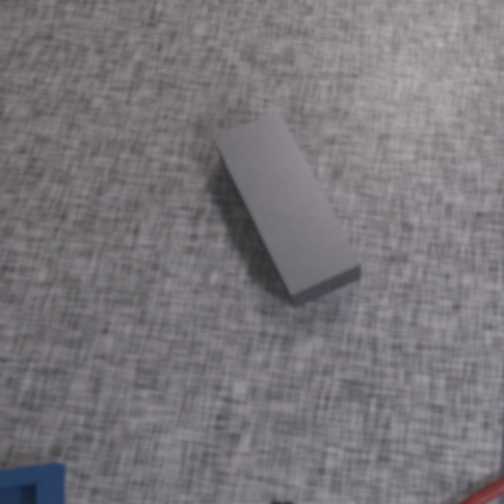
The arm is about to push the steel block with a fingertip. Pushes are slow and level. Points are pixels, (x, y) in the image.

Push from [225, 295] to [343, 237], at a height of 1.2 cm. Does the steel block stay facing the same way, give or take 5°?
No
